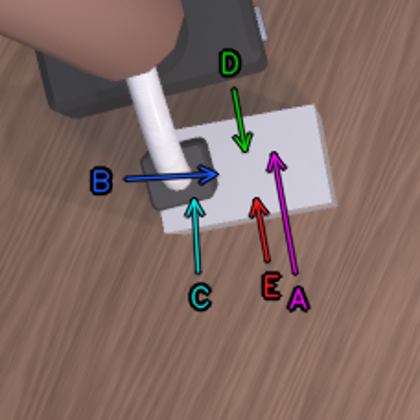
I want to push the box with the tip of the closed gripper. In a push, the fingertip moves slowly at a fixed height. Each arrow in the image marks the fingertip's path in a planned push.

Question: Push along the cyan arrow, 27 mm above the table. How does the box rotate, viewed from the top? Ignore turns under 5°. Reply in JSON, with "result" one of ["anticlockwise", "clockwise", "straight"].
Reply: {"result": "clockwise"}
